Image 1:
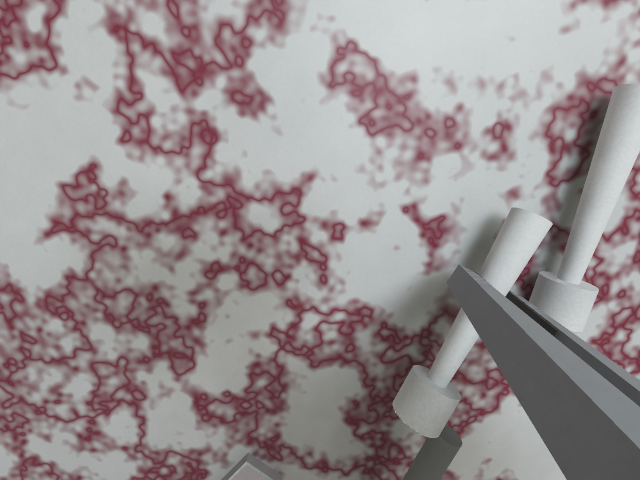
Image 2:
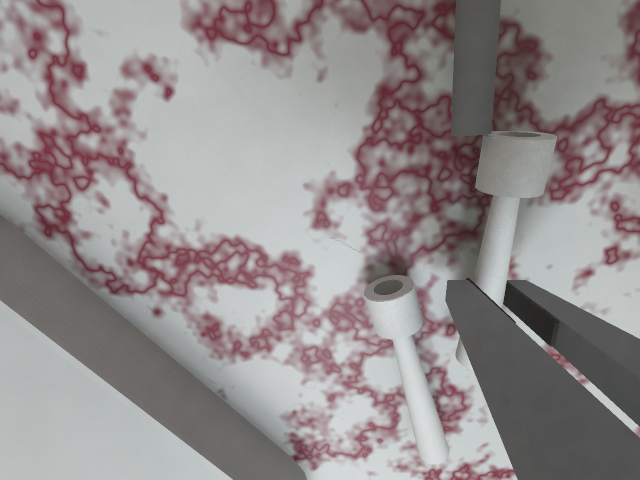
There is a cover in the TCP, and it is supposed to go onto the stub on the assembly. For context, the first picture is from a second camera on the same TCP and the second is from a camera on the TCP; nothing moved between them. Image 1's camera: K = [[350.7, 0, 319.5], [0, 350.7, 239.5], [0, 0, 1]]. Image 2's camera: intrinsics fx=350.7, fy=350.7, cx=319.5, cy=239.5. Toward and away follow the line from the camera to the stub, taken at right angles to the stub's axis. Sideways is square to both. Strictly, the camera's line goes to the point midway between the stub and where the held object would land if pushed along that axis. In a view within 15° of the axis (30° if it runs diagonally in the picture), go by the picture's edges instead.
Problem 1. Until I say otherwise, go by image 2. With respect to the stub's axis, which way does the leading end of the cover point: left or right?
right
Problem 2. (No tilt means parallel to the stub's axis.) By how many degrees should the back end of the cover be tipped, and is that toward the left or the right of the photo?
5°, toward the right.
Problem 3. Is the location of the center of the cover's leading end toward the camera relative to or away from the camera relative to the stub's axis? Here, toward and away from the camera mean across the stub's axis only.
away
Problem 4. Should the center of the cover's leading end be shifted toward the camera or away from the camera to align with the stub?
toward
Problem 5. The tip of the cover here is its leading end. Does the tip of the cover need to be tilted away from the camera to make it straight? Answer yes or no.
yes
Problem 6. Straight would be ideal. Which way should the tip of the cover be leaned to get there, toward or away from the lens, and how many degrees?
Away from the lens, 3°
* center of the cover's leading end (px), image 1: (415, 418)
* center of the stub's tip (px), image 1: (448, 434)
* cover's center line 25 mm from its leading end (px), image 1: (452, 353)
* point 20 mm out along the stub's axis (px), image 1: (478, 385)
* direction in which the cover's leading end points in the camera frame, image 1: [-0.44, 0.89, 0.12]
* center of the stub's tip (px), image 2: (470, 134)
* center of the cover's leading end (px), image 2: (519, 134)
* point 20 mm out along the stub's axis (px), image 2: (466, 211)
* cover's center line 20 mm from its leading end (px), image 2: (504, 208)
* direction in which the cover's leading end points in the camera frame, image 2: [-0.02, -0.92, -0.40]
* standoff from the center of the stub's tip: 1.0 mm
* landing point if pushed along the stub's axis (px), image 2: (519, 130)
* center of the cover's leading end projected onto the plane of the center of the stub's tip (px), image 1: (413, 420)
